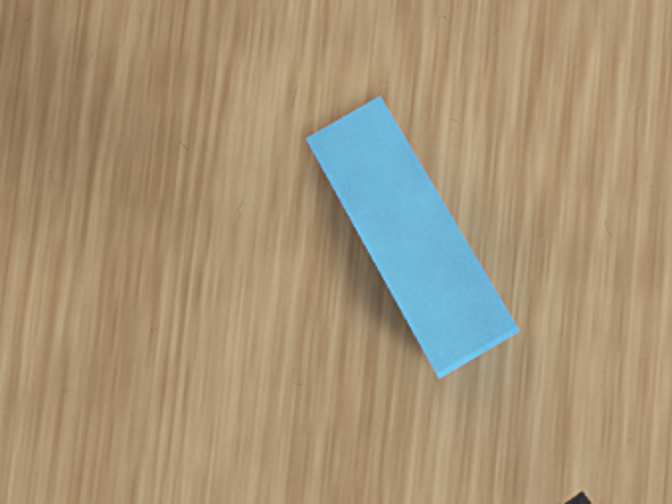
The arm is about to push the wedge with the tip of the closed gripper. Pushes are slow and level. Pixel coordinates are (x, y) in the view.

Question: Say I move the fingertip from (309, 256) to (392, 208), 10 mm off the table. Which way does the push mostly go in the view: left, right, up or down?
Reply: right

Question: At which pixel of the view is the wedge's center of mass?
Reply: (428, 265)

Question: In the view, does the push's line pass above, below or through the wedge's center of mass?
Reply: Above it

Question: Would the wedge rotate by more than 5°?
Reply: Yes.
